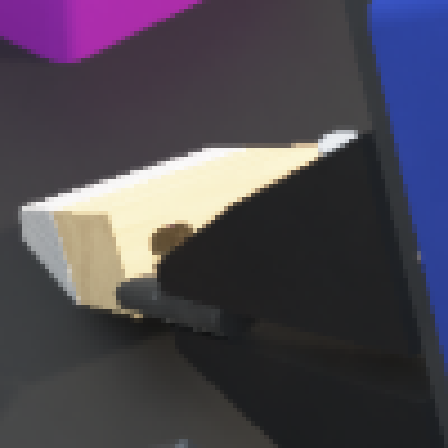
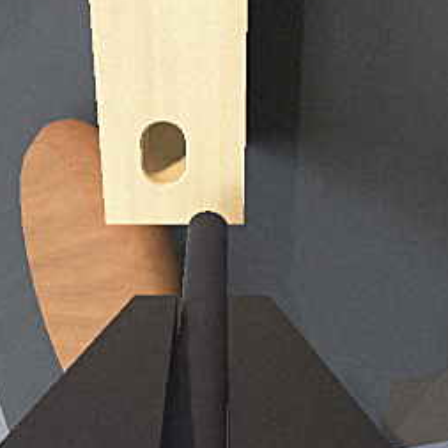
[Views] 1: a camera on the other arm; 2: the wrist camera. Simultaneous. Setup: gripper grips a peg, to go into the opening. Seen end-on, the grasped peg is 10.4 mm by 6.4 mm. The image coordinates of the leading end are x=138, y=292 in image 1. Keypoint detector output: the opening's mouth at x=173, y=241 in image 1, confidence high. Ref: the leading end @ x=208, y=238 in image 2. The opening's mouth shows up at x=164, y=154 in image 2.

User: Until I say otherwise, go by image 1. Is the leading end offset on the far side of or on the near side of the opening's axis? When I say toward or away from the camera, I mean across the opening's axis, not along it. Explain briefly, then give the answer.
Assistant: Image 1: leading end at x=138, y=292, opening at x=173, y=241
Image 2: leading end at x=208, y=238, opening at x=164, y=154
Let g be the gap along the axis, d the offset away from image 1's camera, and s the offset downward in image 1
s ≈ 11.8 mm
In image 1 it looks -6.4 mm out along the axis: 0.43 g + 0.9 d - 0.04 s = -6.4
In image 2 it looks 12.3 mm out along the axis: 0.4 g - 0.89 d + 0.23 s = 12.3
Solving: g = 4.5 mm, d = -8.7 mm
Answer: Near side

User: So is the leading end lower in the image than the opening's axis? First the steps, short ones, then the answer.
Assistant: Leading end at x=138, y=292, opening at x=173, y=241
Gap along the axis ≈ 4.5 mm
Pushed straight in, it lands at x=129, y=290
Its miss has a component of 54.2 px toward the bottom of the picture
Scale that way ≈ 4.61 px/mm
Offset = 54.2 / 4.61 = 11.8 mm
Answer: Yes

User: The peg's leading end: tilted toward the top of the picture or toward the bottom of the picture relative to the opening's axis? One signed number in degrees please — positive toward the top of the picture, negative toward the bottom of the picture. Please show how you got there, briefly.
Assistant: Leading end at x=138, y=292
50 mm back along its center line: x=238, y=315
If it were straight, that would be at x=252, y=312
The difference has a component of 4.6 px toward the bottom of the picture
At about 5.59 px/mm, that's 4.6 / 5.59 = 0.8 mm
Its tail end leans asin(0.8 / 50) = 1° that way, so its leading end points toward the top of the picture
Answer: 1

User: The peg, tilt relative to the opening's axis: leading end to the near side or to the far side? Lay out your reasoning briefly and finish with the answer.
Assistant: Leading end at x=138, y=292
50 mm back along its center line: x=238, y=315
If it were straight, that would be at x=252, y=312
The difference has a component of 13.5 px to the near side
At about 4.88 px/mm, that's 13.5 / 4.88 = 2.8 mm
Its tail end leans asin(2.8 / 50) = 3° that way, so its leading end points to the far side
Answer: Far side
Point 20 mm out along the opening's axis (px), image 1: x=215, y=245
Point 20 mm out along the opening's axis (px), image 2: x=154, y=211
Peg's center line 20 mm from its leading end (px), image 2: x=204, y=315
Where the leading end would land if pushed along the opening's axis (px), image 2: x=208, y=224
